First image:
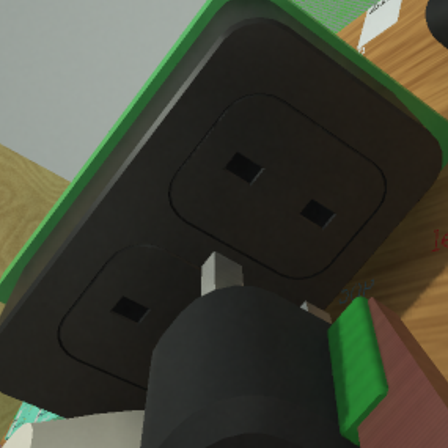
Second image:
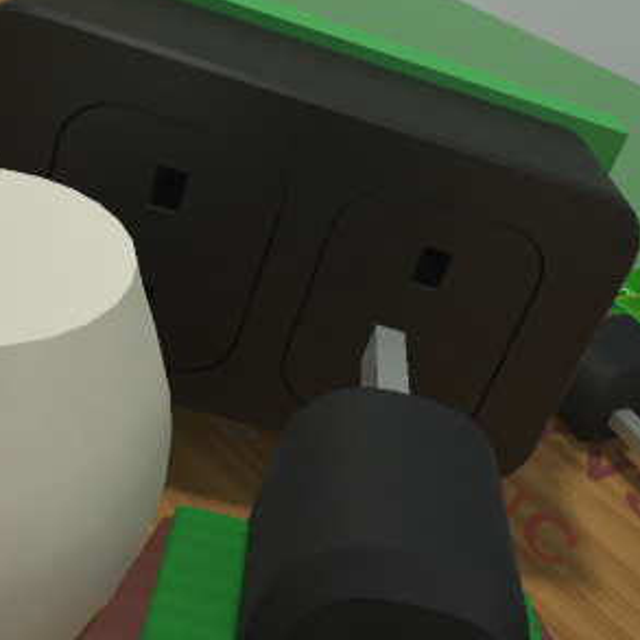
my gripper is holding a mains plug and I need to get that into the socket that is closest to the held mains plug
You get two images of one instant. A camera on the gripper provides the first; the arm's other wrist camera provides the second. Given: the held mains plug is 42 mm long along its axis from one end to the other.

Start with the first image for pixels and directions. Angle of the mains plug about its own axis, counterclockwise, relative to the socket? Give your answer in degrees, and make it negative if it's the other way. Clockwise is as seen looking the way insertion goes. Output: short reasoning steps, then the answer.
Across its leading end, its midline runs from (208, 257) to (322, 319)
Matched to the socket, that would run from (208, 257) to (322, 319)
So it's rolled about 0°
Answer: 0
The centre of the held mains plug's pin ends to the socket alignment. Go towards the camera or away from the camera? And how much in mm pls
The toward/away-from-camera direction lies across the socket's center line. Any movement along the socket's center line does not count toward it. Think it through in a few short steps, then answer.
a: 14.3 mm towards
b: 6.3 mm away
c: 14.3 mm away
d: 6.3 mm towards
The first image: leading end at (267, 289), socket at (281, 192)
The second image: leading end at (356, 406), socket at (408, 322)
Let g be the gap along the axis, d the offset away from the first image's camera, and s the offset to the right in the first image
s ≈ -6.8 mm
In the first image it looks 17.3 mm out along the axis: 0.51 g + 0.86 d + 0.04 s = 17.3
In the second image it looks -8.4 mm across the axis (right is positive): -0.92 d + 0.38 s = -8.4
Solving: g = 23.8 mm, d = 6.3 mm
Answer: d
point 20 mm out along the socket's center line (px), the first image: (293, 243)
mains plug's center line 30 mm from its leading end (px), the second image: (353, 610)
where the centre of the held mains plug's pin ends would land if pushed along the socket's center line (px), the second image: (357, 307)
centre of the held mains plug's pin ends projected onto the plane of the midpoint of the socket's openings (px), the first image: (257, 221)
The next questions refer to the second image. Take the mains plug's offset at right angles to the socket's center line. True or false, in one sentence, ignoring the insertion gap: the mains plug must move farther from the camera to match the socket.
True, it must move farther from the camera.
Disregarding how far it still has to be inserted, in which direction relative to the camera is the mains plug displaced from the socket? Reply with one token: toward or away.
toward
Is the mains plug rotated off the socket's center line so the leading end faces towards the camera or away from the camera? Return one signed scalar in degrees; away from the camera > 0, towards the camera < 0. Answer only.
0
